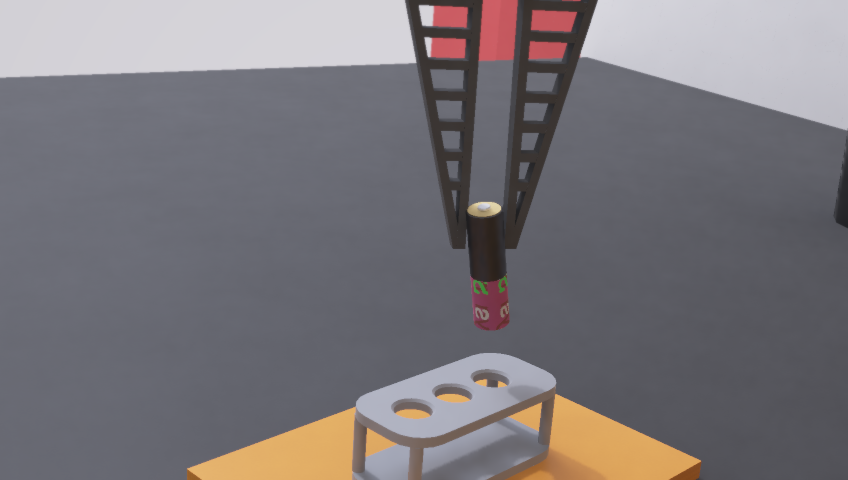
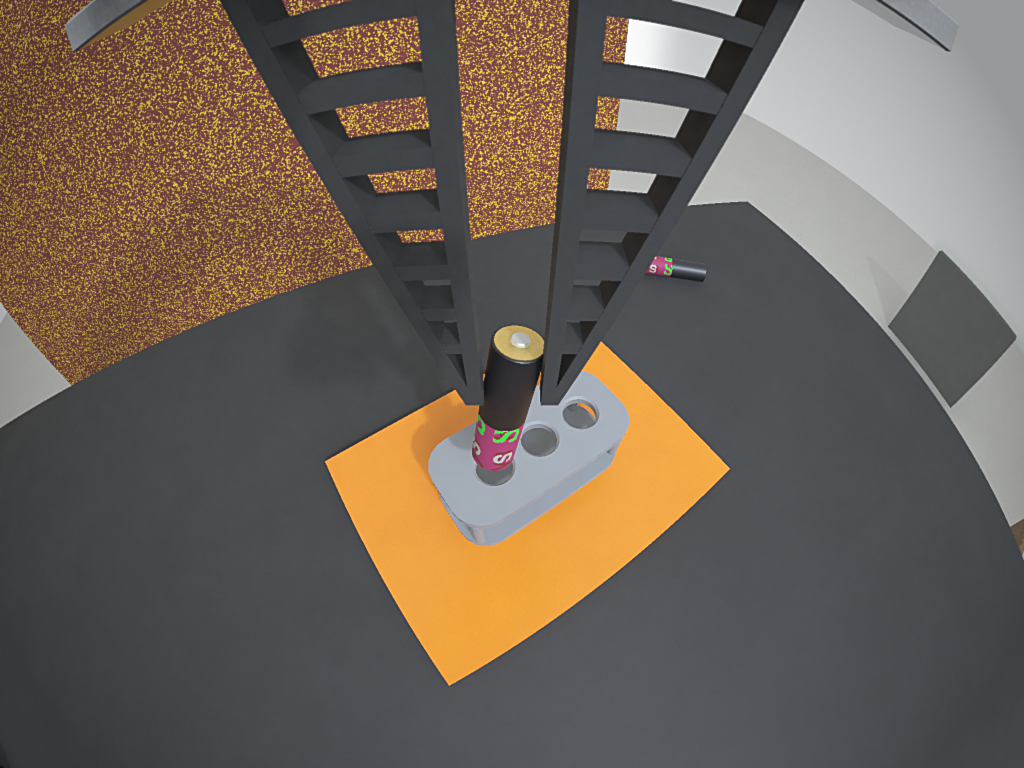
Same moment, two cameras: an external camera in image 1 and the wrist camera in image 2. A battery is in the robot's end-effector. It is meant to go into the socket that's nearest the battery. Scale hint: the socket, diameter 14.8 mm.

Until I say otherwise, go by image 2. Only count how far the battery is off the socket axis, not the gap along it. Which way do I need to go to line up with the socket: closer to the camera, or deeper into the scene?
Deeper into the scene.
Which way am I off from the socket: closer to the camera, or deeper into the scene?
Closer to the camera.
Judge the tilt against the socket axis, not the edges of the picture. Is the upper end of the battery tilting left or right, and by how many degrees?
Right, 10 degrees
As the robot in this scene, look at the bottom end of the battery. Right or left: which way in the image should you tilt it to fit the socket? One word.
right
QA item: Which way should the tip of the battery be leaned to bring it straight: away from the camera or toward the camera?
The tip should be leaned 6° away from the camera.
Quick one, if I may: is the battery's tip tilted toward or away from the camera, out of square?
Toward
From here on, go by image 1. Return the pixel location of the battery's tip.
(491, 321)
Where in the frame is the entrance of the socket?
(491, 378)
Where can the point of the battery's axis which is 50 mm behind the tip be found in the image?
(484, 209)
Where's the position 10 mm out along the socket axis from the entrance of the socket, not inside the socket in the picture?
(493, 355)
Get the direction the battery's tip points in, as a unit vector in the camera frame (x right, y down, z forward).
[0.08, 0.89, 0.45]
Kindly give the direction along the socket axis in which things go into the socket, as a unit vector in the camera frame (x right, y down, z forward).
[-0.06, 0.95, 0.32]
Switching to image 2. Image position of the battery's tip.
(492, 453)
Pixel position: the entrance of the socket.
(494, 466)
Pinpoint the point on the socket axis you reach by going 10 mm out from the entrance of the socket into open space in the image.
(493, 454)
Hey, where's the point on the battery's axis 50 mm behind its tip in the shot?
(519, 342)
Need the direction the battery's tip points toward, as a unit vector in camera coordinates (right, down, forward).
[-0.17, 0.68, 0.72]
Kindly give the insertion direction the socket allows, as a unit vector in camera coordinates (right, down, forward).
[0.00, 0.59, 0.81]
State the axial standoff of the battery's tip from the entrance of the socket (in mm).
22.1 mm
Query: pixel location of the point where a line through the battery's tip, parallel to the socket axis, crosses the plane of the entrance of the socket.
(495, 478)
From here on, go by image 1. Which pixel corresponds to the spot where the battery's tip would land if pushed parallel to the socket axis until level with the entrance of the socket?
(487, 372)
